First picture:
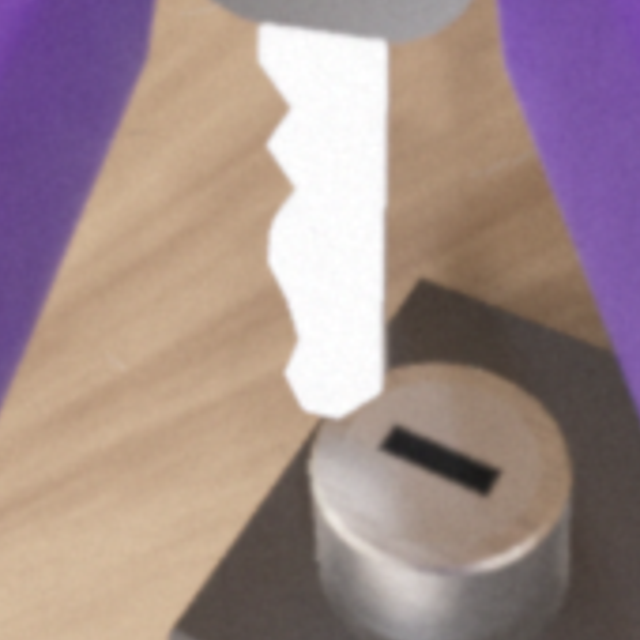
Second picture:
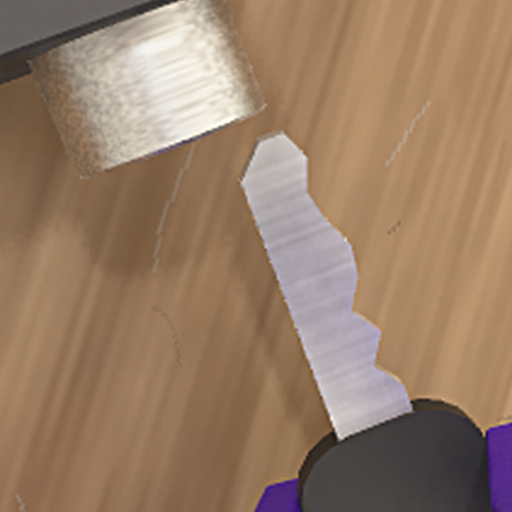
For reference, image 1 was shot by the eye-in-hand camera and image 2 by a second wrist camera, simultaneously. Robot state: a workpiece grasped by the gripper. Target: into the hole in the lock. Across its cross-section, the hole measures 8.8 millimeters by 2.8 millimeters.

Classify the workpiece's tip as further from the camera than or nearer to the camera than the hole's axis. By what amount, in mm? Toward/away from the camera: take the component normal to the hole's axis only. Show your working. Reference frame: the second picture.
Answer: The second picture: tip at (269, 135), hole at (174, 144)
The first picture: tip at (325, 402), hole at (439, 460)
Let g be the gap along the axis, d the offset away from the second picture's camera, and s the offset to the right in the second picture
s ≈ 8.6 mm
In the second picture it looks 2.5 mm out along the axis: 1.0 g - 0.04 d = 2.5
In the first picture it looks 4.0 mm out along the axis: 0.62 g + 0.77 d + 0.16 s = 4.0
Solving: g = 2.6 mm, d = 1.4 mm
Final answer: Further, 1.4 mm
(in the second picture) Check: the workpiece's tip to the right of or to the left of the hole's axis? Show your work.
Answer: Tip at (269, 135), hole at (174, 144)
Gap along the axis ≈ 2.6 mm
Pushed straight in, it lands at (259, 110)
Its miss has a component of 92.3 px to the right
Scale that way ≈ 10.73 px/mm
Offset = 92.3 / 10.73 = 8.6 mm
Final answer: Right
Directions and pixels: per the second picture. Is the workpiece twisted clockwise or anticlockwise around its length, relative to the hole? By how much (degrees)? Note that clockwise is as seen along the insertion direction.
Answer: Anticlockwise, 15°
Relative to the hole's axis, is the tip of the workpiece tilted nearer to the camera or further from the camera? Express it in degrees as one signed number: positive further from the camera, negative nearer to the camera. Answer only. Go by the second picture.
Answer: -9
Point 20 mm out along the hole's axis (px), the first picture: (433, 264)
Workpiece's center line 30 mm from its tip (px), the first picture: (326, 49)
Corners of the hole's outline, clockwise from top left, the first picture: (394, 422), (504, 470), (487, 499), (375, 449)
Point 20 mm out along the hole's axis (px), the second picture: (254, 338)
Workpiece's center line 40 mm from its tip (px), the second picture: (396, 483)
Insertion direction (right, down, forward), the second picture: [-0.35, -0.91, -0.23]
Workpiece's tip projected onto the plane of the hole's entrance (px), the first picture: (327, 425)
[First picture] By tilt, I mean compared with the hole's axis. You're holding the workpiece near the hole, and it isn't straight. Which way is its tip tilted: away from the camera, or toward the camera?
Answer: toward
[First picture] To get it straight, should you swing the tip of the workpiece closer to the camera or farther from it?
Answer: farther
